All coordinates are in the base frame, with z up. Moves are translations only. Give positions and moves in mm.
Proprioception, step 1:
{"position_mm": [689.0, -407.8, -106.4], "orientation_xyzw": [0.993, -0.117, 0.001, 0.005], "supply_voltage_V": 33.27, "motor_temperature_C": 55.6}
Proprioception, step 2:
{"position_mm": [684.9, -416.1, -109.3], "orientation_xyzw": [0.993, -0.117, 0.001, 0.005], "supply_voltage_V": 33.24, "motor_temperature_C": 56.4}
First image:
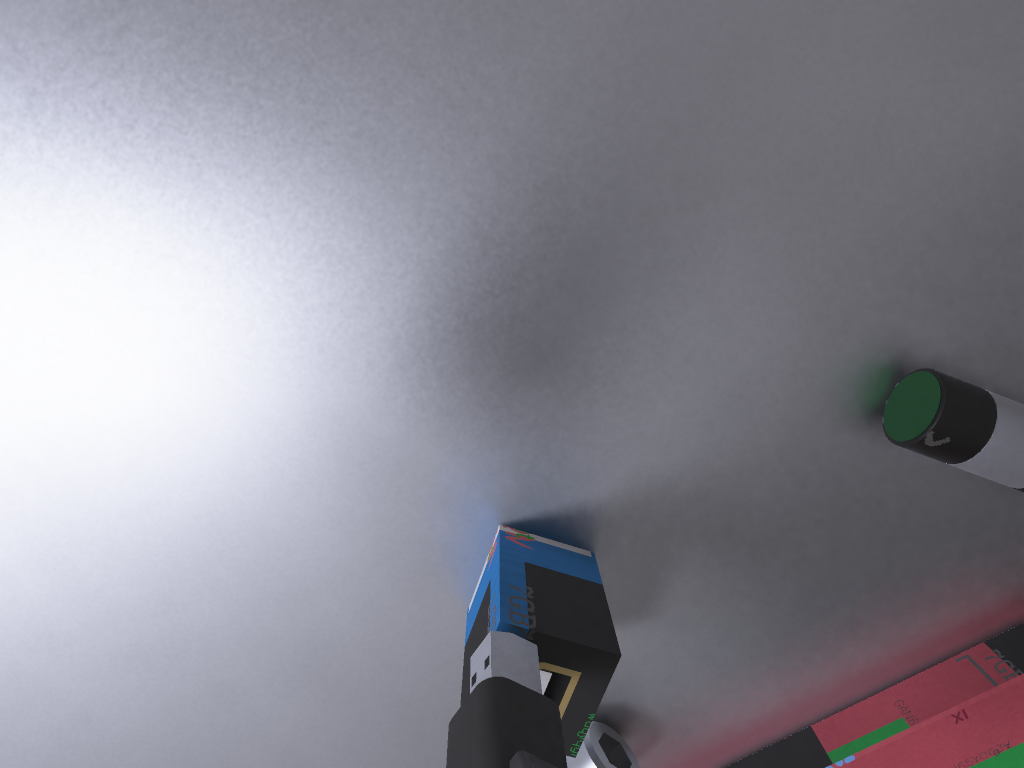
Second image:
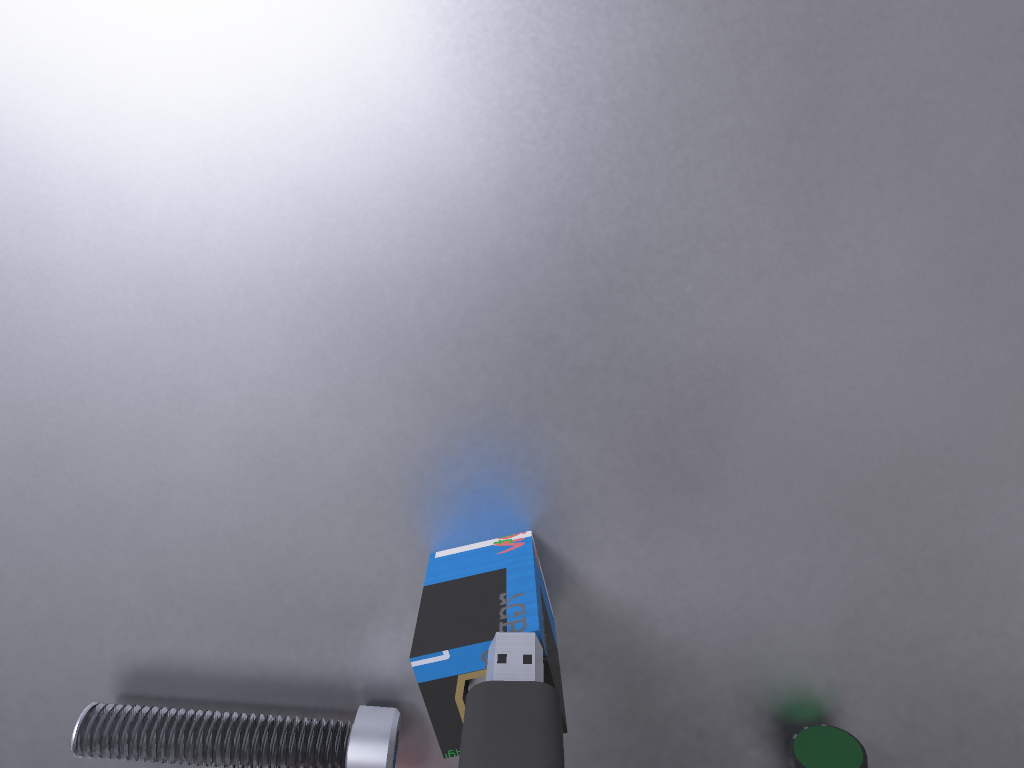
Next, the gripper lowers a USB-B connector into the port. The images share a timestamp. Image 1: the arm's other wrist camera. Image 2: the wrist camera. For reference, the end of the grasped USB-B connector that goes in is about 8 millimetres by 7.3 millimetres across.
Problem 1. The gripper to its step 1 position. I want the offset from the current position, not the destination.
[4.1, 8.3, 2.9]

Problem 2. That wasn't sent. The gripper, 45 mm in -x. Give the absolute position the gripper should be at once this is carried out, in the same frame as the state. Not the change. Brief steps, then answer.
Now at [684.9, -416.1, -109.3]
Move by [-45.0, 0.0, 0.0]
x: 684.9 - 45.0 = 639.9
y: -416.1 + 0.0 = -416.1
z: -109.3 + 0.0 = -109.3
Answer: [639.9, -416.1, -109.3]

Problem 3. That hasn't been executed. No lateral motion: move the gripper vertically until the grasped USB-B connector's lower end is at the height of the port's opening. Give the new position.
[684.9, -416.1, -110.9]
